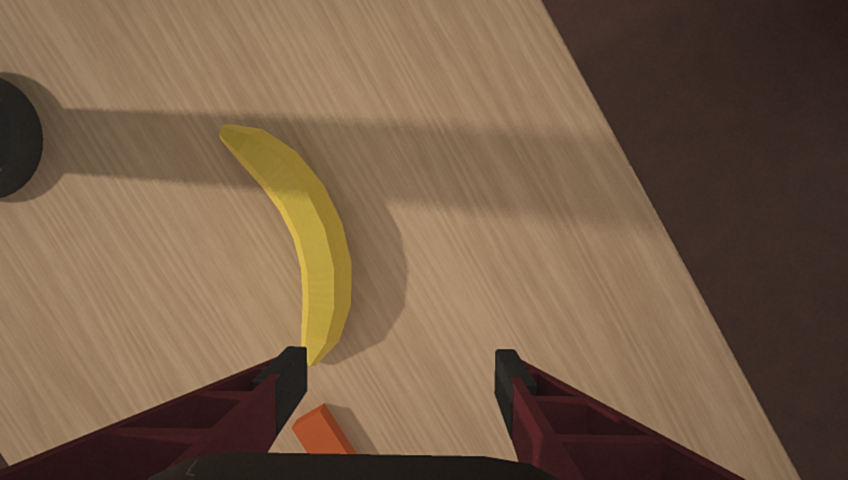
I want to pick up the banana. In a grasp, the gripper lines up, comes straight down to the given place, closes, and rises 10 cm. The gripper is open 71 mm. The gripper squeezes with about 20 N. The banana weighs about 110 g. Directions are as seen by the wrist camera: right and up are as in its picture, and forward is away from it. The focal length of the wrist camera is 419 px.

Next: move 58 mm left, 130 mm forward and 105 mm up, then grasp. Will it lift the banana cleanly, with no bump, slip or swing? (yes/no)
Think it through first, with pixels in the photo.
Open fingertips: (276, 159) and (378, 160)
Their height above the table: 9 mm
Way in: a finger hits the banana at (264, 168).
Answer: no

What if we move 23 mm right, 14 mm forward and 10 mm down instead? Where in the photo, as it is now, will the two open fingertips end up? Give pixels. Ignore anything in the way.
(372, 384) and (544, 386)

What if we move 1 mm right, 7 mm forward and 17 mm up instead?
(315, 322) and (494, 324)
